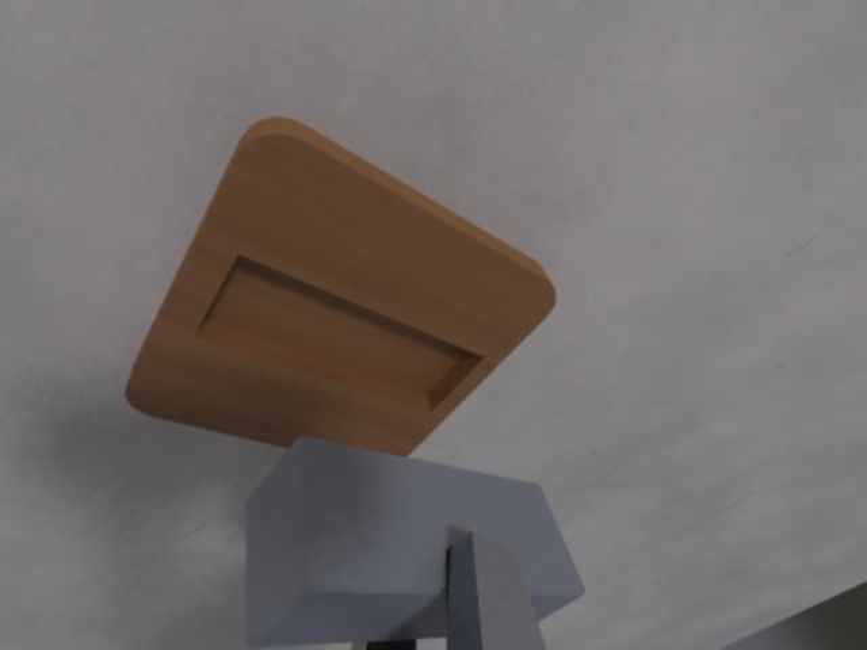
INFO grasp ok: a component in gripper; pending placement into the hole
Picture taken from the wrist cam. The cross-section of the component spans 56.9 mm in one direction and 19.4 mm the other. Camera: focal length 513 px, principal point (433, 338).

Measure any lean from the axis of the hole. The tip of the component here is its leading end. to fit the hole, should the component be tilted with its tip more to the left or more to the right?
right

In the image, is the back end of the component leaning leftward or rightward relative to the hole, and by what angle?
Rightward, 3°

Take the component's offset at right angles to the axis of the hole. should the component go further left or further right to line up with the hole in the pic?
further left

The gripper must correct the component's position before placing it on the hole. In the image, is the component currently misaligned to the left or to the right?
To the right

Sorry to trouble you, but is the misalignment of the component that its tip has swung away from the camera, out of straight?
No

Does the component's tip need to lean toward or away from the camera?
It needs to lean away from the camera.

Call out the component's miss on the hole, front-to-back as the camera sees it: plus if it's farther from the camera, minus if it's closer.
+11.7 mm
